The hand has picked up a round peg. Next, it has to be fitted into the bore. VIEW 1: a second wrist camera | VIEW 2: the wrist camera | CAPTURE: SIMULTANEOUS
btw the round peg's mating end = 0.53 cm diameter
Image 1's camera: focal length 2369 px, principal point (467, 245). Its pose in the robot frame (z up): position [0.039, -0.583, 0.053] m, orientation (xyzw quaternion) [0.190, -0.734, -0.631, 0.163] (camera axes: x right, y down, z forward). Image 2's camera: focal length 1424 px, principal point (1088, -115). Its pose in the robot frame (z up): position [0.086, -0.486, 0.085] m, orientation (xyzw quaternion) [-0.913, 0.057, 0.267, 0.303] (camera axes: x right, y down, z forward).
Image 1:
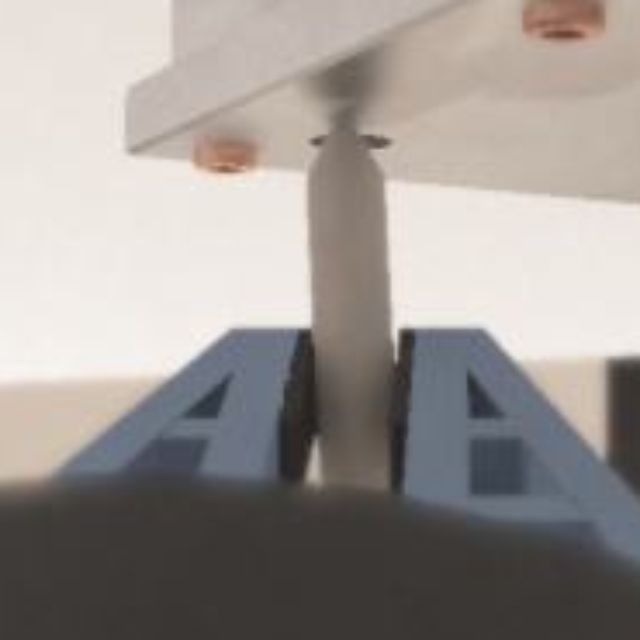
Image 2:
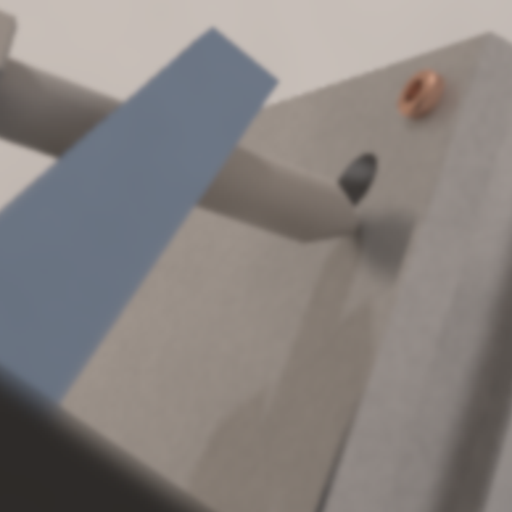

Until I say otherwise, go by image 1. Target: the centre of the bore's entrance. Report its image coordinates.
(350, 142)
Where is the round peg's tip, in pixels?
(342, 130)
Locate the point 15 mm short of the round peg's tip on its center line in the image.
(353, 354)
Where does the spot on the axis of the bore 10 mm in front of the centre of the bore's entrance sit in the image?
(349, 286)
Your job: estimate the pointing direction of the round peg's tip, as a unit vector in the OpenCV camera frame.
[-0.05, -0.99, 0.15]
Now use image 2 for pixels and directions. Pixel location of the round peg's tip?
(353, 225)
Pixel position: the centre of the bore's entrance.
(353, 183)
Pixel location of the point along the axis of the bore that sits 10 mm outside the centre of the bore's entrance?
(247, 137)
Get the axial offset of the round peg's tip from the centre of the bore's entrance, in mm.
0
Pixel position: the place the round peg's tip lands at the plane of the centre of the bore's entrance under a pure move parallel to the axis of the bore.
(355, 225)
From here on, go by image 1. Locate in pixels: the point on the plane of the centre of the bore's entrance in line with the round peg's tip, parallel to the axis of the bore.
(342, 127)
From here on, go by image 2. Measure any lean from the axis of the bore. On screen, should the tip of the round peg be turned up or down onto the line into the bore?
down
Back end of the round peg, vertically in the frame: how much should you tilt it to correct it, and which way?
2°, up
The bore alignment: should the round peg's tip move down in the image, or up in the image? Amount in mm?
3 mm up
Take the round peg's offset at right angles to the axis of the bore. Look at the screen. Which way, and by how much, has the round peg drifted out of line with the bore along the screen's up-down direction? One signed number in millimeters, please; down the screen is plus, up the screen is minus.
+3 mm
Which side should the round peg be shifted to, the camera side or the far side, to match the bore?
The far side, 4 mm.
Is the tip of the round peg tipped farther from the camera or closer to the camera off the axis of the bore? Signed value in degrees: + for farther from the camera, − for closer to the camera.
-2
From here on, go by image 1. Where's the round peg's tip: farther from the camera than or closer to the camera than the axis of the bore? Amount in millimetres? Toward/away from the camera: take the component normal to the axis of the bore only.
5 mm closer
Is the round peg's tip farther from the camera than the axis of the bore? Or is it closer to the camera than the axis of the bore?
Closer
